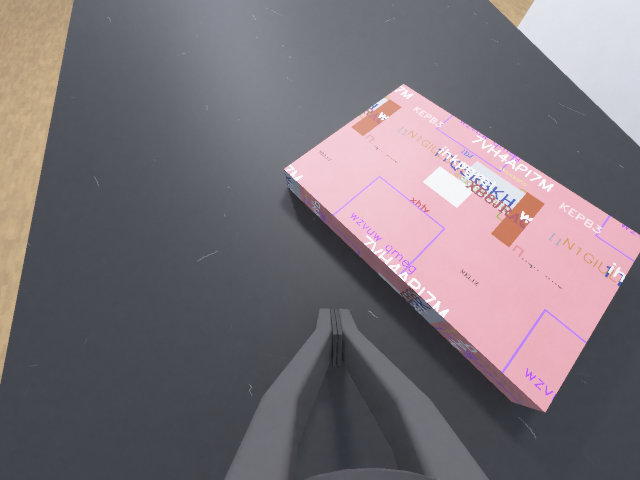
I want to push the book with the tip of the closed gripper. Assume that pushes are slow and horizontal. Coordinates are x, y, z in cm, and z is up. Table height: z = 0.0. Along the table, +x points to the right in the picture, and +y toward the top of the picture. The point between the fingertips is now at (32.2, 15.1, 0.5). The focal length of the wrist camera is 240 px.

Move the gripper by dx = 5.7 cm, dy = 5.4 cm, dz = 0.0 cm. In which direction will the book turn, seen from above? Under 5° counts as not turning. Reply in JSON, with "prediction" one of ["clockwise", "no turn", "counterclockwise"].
{"prediction": "no turn"}
